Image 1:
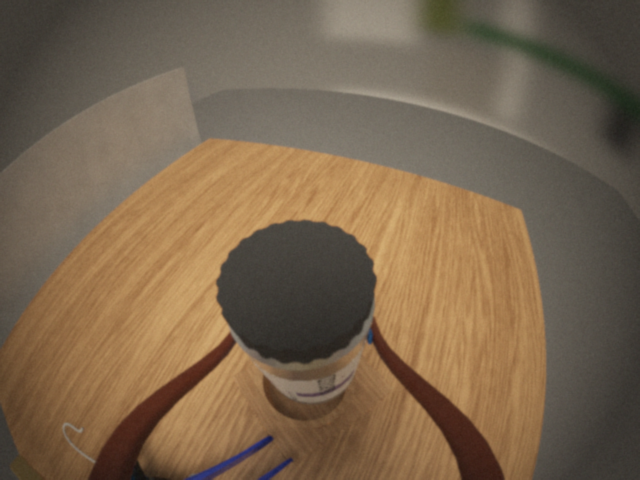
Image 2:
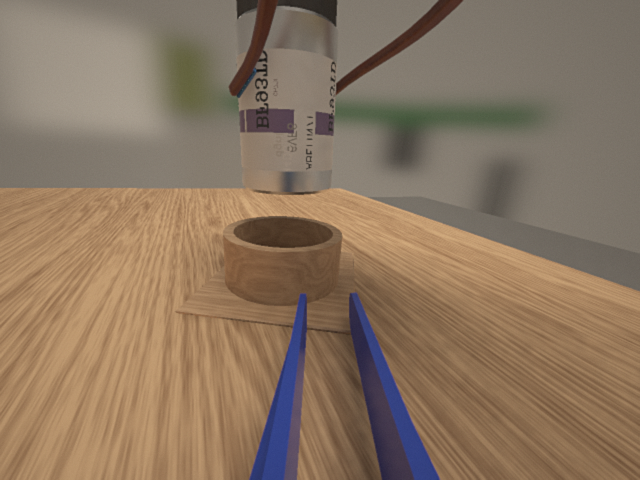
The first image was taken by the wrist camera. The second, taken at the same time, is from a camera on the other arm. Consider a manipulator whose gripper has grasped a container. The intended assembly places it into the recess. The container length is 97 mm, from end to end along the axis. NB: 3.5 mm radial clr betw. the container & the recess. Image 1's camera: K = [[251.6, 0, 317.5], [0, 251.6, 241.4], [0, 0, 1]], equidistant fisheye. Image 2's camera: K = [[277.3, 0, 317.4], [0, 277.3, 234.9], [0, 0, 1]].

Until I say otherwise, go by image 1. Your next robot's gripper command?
Shift the container 6.6 mm left and 5.4 mm down in the image. Then push it straight in.
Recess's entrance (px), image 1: [304, 380]
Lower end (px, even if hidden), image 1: [312, 364]
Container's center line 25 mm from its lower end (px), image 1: [309, 351]
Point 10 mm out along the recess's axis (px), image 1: [303, 377]
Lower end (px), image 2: [287, 187]
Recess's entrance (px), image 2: [284, 230]
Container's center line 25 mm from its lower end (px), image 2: [287, 146]
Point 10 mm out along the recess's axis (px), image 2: [284, 215]
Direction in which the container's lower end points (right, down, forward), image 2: [-0.03, 0.95, 0.31]
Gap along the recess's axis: 25.5 mm
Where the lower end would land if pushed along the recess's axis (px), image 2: [286, 226]
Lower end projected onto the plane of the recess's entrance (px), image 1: [313, 373]
